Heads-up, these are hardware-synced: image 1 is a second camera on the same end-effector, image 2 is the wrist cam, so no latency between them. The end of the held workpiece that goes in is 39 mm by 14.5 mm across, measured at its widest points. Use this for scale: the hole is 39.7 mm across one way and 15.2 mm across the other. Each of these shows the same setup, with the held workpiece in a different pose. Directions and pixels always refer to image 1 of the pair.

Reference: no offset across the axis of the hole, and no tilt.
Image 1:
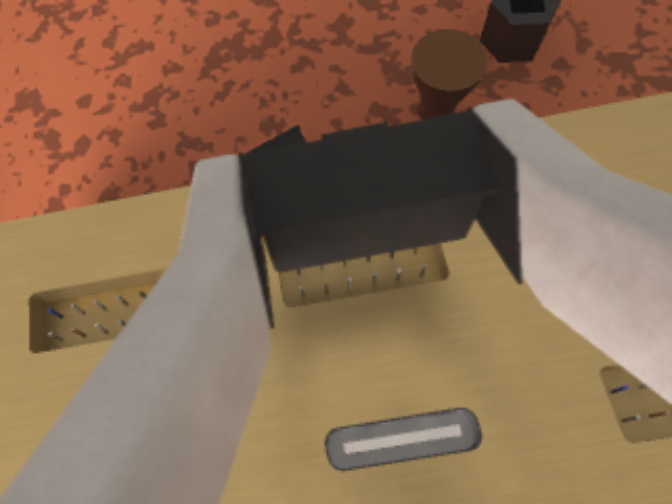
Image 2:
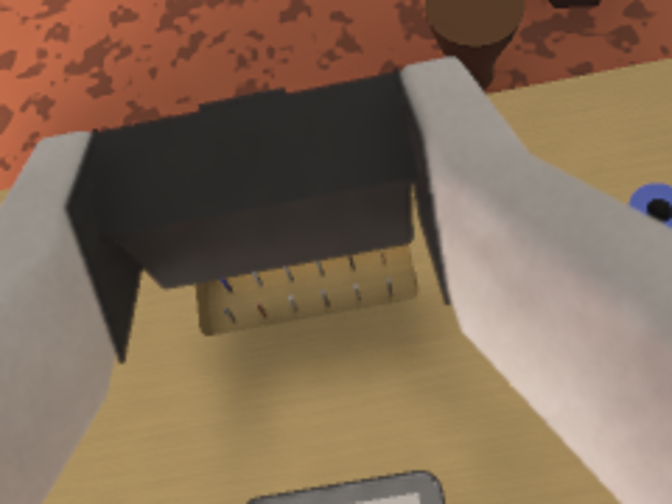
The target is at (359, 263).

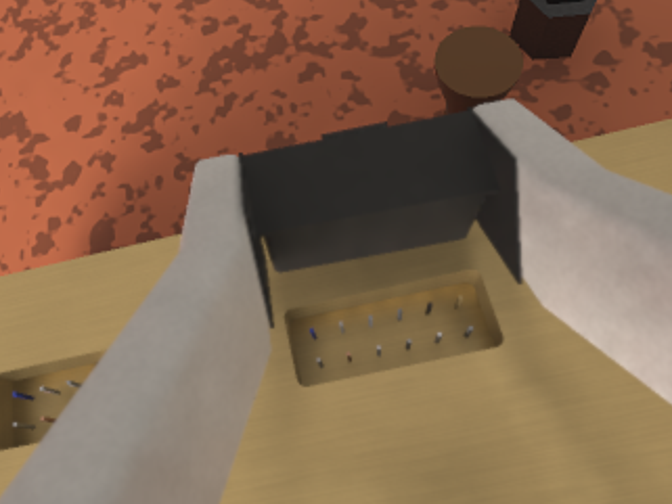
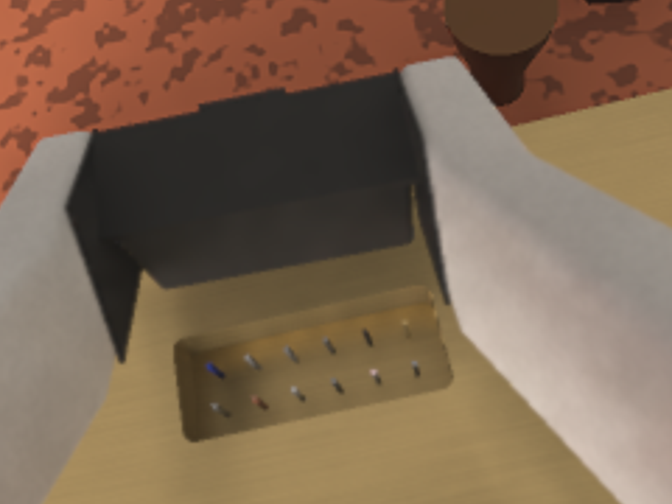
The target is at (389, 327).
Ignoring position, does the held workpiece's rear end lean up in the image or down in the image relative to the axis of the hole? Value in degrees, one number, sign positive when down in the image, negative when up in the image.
0
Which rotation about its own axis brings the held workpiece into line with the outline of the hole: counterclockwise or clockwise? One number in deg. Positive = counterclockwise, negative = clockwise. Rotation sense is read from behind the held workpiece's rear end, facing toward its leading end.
+2
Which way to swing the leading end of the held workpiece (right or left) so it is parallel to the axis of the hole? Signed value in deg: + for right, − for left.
+2
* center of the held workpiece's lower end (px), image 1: (362, 222)
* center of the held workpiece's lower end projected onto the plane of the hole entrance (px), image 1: (362, 228)

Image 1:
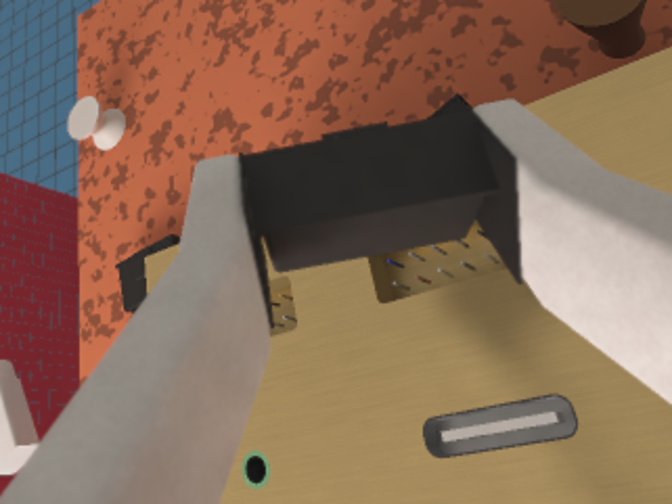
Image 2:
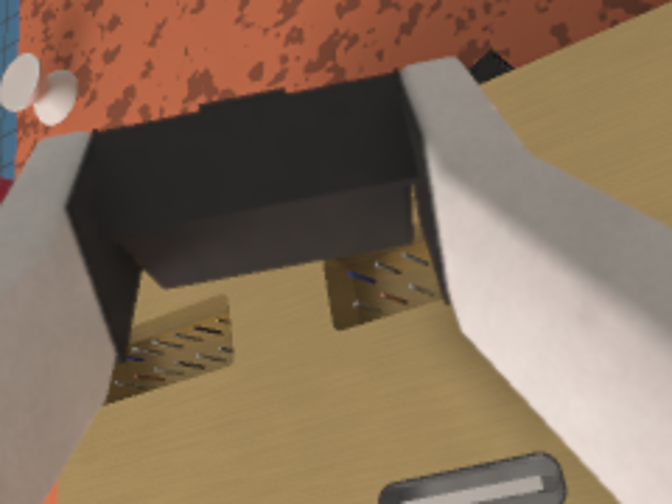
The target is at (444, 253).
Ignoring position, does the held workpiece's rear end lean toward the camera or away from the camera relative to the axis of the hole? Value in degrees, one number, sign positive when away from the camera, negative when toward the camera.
-22
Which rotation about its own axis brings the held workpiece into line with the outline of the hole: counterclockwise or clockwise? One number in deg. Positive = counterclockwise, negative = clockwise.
0
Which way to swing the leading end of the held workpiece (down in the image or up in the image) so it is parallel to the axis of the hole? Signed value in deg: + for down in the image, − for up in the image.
-18
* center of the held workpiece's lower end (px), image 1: (362, 222)
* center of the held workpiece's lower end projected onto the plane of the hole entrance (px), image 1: (434, 257)
